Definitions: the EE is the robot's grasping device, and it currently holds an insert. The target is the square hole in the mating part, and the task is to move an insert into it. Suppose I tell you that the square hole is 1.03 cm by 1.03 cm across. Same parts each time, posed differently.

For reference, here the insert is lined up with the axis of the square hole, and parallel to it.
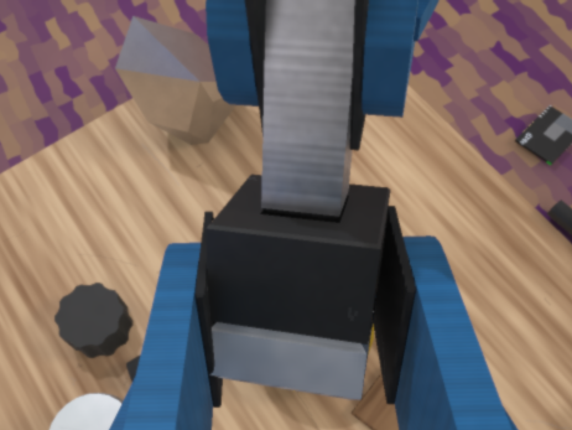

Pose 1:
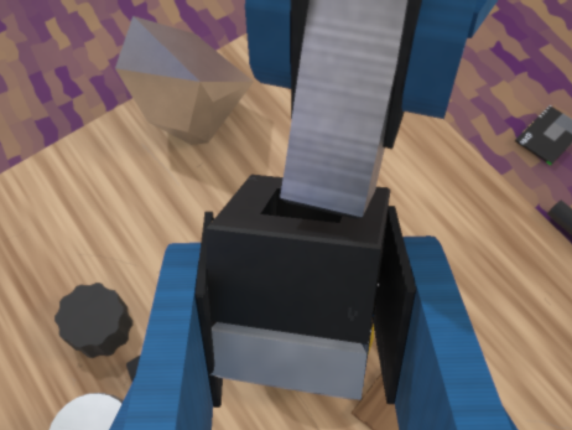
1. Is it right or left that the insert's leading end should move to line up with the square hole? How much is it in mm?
Left, 2.8 mm
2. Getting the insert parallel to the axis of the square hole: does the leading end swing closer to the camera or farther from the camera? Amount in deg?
Closer, 0.6 degrees
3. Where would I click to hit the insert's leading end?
x=328, y=199
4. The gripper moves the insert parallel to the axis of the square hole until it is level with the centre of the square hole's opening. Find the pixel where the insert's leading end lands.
x=327, y=218

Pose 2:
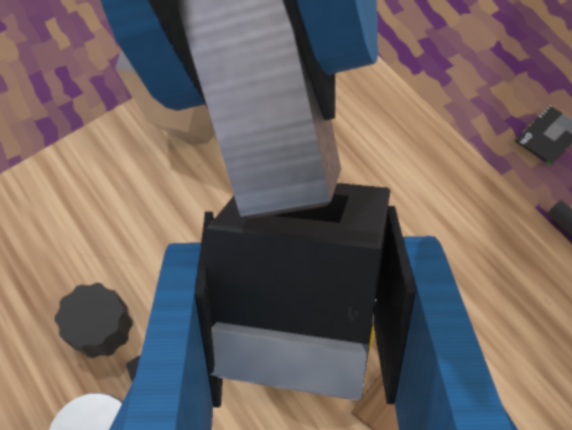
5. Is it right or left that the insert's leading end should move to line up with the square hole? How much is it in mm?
Right, 1.5 mm
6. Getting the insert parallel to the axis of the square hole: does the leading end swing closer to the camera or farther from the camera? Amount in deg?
Farther, 0.3 degrees
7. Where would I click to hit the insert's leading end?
x=294, y=197
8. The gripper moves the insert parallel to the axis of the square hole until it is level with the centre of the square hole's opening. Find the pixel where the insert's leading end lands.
x=292, y=239

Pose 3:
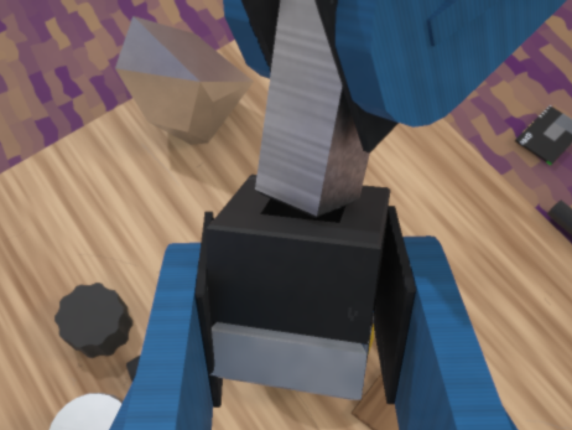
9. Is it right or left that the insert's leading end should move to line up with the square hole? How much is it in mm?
0.0 mm
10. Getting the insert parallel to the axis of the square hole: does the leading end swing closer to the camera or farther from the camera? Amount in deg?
Closer, 0.7 degrees
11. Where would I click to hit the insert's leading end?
x=307, y=199
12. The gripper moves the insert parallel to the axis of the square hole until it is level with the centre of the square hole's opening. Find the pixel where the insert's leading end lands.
x=306, y=204

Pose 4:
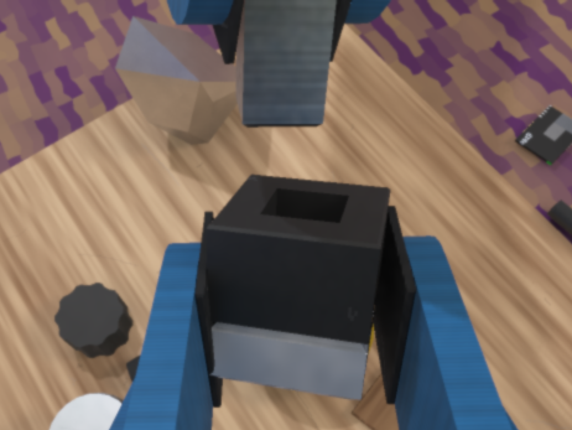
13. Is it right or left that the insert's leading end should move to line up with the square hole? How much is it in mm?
Right, 4.4 mm
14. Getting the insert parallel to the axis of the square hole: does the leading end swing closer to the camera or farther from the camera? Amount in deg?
Closer, 8.0 degrees
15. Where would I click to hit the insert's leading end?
x=277, y=114
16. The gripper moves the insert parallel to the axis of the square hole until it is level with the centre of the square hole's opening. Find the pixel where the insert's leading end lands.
x=274, y=195

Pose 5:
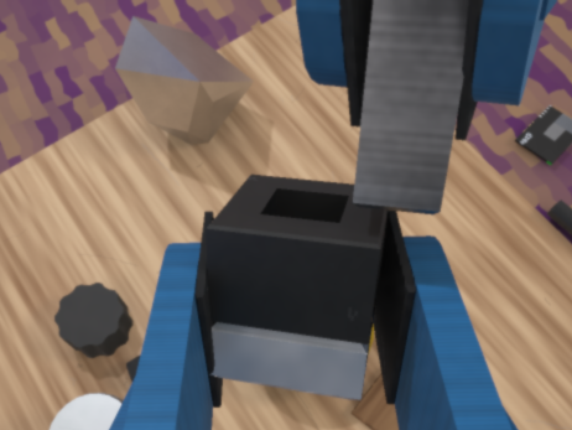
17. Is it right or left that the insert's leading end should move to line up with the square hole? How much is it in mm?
Left, 11.4 mm
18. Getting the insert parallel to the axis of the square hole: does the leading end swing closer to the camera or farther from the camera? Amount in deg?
Farther, 2.9 degrees
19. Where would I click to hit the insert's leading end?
x=396, y=200
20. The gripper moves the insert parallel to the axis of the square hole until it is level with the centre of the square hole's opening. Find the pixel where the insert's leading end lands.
x=393, y=222

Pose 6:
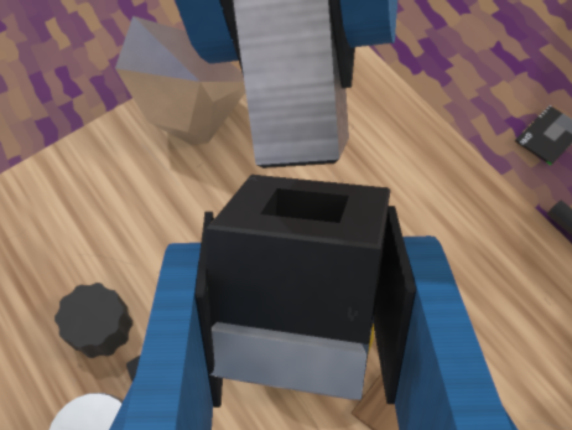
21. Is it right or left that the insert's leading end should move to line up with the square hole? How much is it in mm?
Right, 0.6 mm
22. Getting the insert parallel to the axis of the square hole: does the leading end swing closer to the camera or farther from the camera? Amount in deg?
Farther, 1.9 degrees
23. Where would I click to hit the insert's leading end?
x=304, y=156
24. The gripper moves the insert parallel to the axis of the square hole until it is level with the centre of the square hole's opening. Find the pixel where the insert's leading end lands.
x=301, y=211

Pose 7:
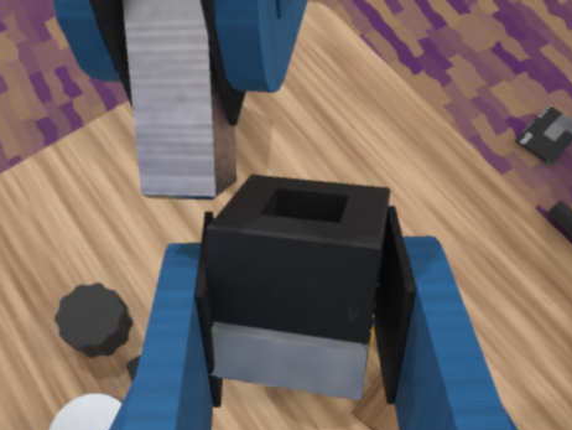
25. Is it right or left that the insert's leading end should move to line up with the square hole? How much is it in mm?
Right, 15.4 mm
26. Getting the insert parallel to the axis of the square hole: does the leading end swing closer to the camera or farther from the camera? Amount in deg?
Farther, 8.2 degrees
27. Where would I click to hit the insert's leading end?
x=191, y=192
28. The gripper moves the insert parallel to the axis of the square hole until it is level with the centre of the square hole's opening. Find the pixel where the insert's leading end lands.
x=191, y=199
